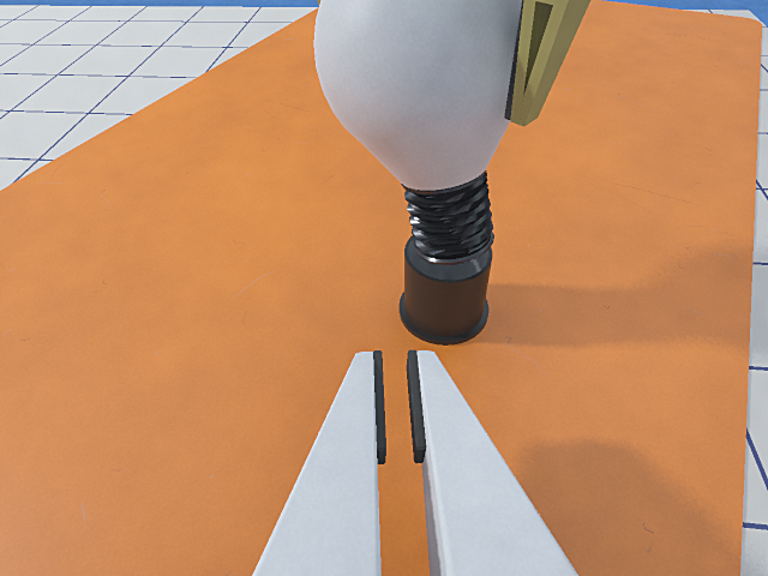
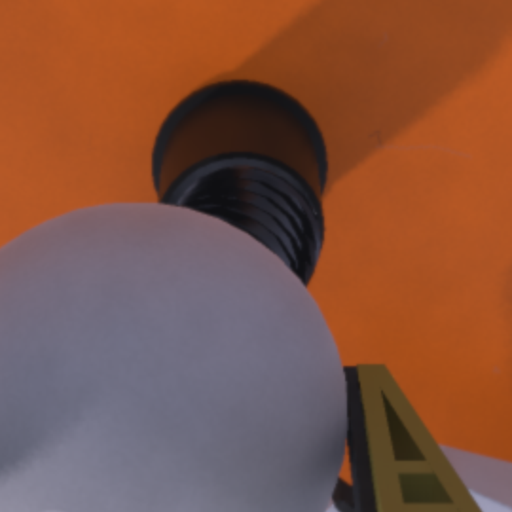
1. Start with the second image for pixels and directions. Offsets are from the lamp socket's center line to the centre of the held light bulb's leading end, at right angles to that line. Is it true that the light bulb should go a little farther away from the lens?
Yes

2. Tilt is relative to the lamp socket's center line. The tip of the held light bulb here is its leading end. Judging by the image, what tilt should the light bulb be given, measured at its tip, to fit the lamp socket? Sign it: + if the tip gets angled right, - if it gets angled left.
-15°

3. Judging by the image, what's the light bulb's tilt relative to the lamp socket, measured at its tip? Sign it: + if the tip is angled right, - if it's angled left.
15°

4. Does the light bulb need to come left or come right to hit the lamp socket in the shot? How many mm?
Left, 1.6 mm
